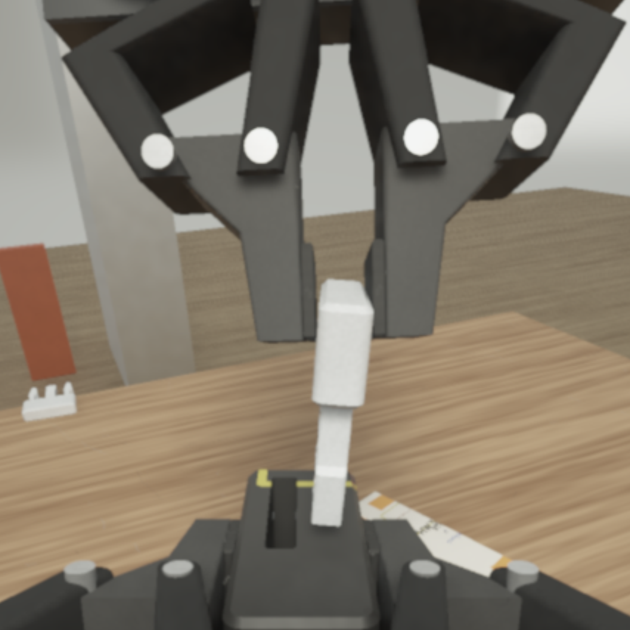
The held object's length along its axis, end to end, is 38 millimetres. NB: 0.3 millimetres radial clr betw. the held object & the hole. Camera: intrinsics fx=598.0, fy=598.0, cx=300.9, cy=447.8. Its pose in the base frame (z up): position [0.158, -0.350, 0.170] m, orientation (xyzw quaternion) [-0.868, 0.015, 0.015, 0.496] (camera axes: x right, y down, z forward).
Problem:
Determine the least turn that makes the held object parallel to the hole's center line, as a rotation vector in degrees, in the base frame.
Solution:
[1, -4, 0]

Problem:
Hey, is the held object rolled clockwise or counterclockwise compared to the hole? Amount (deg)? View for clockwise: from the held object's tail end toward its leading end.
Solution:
3° clockwise

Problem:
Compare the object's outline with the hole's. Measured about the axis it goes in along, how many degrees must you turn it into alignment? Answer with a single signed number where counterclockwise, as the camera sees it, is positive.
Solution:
+3 degrees

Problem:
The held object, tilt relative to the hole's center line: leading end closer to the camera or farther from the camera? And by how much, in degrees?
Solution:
1° closer

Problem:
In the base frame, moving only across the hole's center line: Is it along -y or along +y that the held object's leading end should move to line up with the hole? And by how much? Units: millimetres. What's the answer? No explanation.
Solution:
0.6 mm +y

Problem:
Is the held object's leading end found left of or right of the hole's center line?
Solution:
Right

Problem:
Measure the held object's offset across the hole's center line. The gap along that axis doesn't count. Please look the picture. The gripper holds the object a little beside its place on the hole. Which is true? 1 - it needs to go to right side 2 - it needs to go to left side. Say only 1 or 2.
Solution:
2

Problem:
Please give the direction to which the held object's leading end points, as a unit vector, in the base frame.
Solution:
[-0.11, -0.14, -0.98]

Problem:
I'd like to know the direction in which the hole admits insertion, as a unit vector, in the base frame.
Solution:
[-0.04, -0.12, -0.99]

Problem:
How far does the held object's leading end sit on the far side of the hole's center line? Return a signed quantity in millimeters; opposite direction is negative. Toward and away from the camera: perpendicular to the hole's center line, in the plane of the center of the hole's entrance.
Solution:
-0.5

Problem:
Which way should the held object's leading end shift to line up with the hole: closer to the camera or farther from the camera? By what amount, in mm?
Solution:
0.5 mm farther

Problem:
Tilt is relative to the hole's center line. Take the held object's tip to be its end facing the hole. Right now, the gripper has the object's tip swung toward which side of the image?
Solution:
Left

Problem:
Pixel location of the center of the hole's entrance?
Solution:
[282, 509]

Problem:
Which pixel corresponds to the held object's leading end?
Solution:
[326, 492]

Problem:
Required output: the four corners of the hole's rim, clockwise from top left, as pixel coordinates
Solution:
[271, 477], [297, 477], [296, 548], [264, 548]

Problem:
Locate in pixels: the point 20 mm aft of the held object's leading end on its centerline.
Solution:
[335, 394]

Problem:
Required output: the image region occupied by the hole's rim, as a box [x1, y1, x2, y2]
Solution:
[264, 477, 297, 548]

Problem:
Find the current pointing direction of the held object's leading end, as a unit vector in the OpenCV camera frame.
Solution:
[-0.07, 0.92, 0.38]

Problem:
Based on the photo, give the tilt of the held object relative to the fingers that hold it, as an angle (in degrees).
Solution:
15

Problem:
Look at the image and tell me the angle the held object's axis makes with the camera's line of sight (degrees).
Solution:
64

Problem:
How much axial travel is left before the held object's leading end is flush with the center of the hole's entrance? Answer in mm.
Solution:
3.9 mm

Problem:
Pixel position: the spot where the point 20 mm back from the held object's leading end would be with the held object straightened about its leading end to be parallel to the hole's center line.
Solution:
[328, 394]

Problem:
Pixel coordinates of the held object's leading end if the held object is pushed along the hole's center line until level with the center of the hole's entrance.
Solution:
[326, 510]

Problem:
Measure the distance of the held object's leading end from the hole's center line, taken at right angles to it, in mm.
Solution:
8.6
